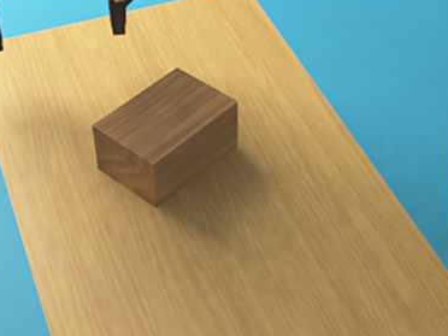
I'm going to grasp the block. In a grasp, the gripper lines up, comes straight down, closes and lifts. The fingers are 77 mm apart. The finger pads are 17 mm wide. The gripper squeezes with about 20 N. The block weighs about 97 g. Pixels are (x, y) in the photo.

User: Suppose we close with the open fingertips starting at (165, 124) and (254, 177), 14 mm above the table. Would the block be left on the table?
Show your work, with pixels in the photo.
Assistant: Way in: a finger hits the block at (155, 102).
Answer: Yes
